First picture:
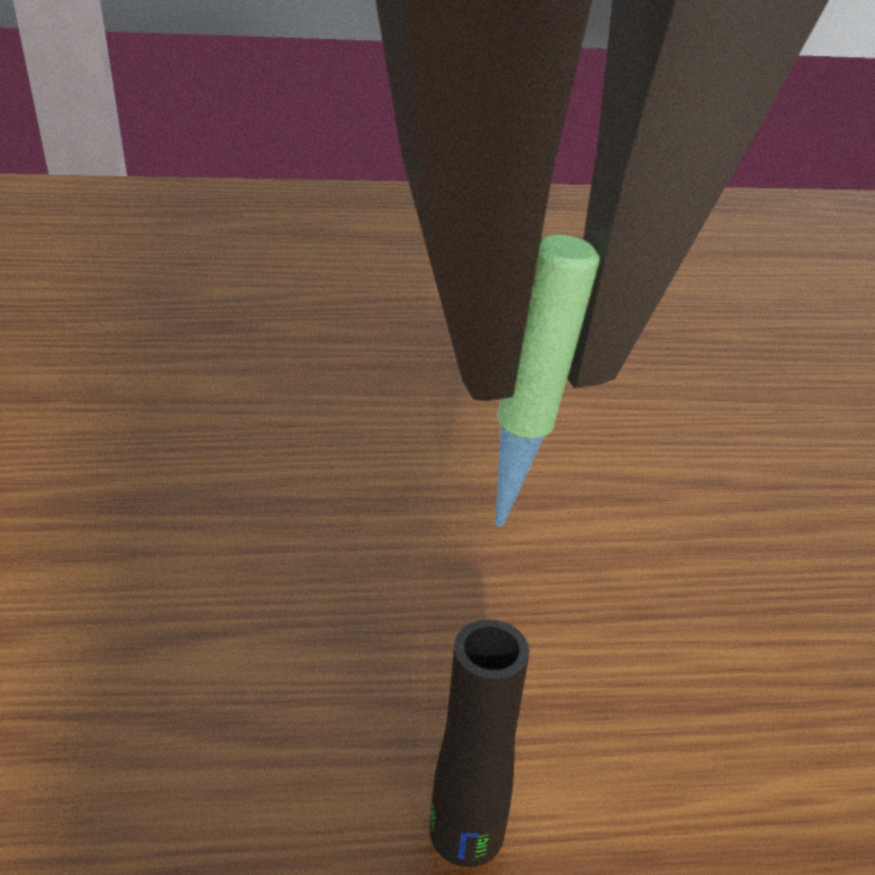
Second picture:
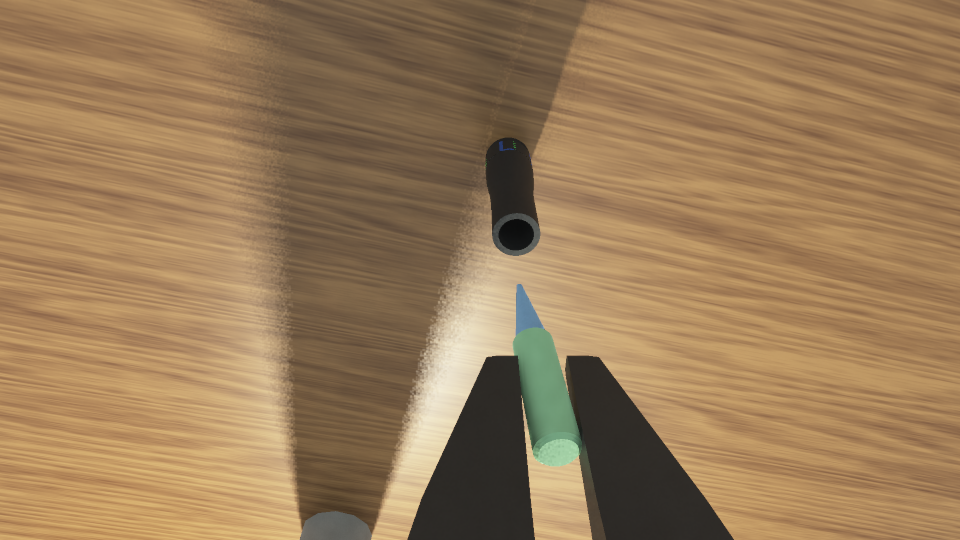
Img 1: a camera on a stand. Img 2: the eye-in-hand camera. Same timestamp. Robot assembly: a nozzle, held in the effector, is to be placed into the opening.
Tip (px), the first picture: (499, 523)
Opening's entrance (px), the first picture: (491, 648)
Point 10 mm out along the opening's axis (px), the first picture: (496, 617)
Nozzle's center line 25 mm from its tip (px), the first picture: (524, 424)
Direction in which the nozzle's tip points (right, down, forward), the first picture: [-0.14, 0.78, 0.60]
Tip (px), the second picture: (519, 286)
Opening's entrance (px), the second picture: (516, 235)
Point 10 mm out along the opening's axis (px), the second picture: (517, 248)
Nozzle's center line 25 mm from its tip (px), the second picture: (532, 341)
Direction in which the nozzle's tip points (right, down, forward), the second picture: [-0.08, -0.55, 0.83]
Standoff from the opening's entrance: 3.61 cm
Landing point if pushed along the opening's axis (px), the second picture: (513, 230)
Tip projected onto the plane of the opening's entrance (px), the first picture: (484, 642)

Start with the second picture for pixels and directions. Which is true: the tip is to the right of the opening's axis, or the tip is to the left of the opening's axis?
Left

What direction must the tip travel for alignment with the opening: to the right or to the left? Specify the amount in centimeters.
0.08 cm right

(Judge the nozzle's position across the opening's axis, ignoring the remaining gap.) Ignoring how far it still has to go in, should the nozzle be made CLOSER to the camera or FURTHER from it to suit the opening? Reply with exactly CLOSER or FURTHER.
FURTHER

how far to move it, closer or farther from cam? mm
farther, 2.0 mm

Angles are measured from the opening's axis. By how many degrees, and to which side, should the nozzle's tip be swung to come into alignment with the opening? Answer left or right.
4 degrees, right

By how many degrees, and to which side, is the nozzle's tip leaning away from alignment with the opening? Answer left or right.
4 degrees, left

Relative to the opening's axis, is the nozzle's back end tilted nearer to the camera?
No

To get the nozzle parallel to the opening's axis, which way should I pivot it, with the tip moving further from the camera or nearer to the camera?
Further
